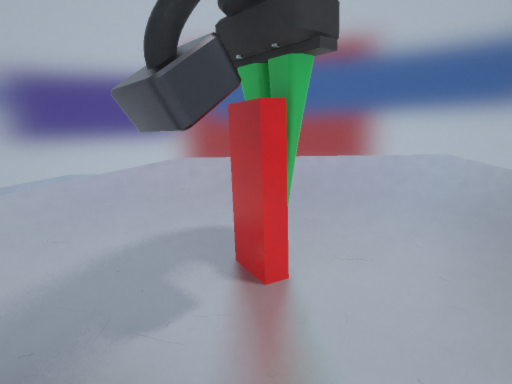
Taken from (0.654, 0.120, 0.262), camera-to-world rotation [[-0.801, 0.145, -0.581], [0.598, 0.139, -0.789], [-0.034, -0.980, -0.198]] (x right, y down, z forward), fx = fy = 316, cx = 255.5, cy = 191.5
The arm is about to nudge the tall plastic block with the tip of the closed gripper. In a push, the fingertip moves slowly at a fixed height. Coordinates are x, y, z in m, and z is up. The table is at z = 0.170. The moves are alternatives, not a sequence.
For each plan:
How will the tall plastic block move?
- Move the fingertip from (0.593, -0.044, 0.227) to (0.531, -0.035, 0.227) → It starts to tip over.
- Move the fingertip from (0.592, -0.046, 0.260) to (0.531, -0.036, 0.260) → It starts to tip over.
